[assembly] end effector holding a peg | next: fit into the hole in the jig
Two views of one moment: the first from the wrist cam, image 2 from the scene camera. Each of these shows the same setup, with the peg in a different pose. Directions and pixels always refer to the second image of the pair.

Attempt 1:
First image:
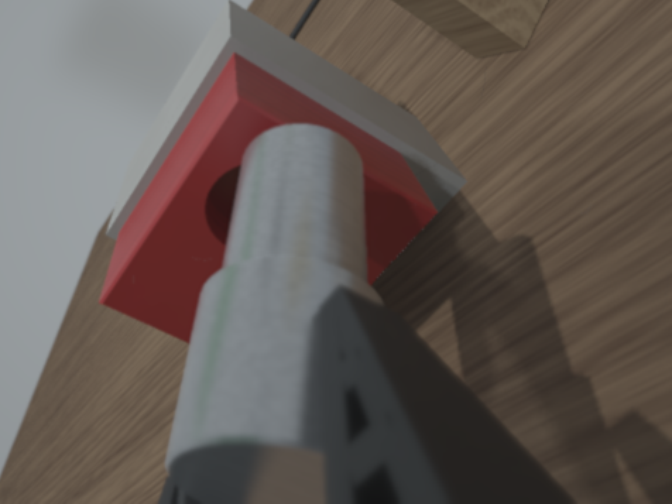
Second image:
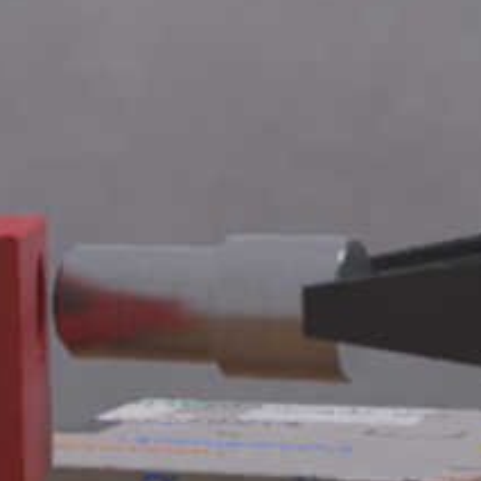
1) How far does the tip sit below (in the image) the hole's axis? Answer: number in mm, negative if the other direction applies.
-1.9

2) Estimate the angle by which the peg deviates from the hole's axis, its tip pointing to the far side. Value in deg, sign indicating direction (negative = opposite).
+18

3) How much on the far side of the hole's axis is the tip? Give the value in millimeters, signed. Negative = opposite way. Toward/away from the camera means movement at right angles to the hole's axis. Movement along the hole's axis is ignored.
+14.9

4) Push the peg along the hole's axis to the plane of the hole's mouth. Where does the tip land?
x=47, y=301

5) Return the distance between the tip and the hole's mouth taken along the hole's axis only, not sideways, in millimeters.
4.4

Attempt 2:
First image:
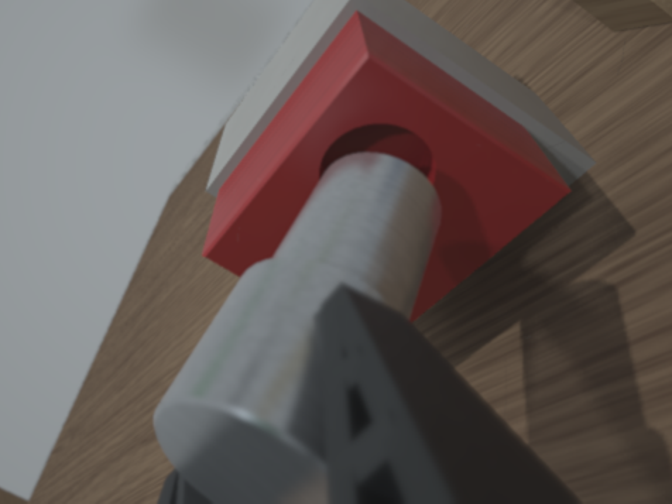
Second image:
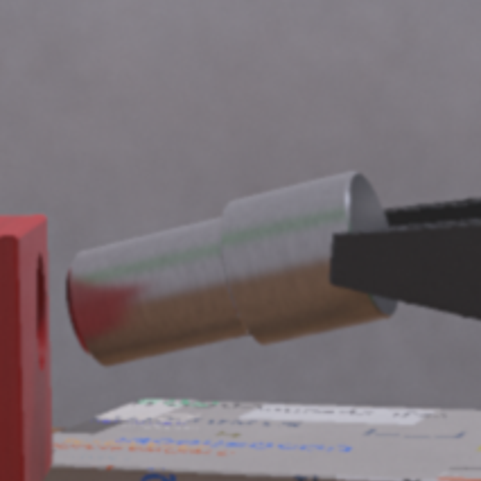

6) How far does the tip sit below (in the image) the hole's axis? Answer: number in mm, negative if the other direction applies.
0.0

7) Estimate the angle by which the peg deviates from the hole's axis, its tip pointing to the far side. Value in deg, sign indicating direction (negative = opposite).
+18

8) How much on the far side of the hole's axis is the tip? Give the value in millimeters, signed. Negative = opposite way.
0.0

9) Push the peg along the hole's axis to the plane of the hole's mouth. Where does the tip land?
x=41, y=311

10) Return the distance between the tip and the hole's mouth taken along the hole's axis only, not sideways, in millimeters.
8.6
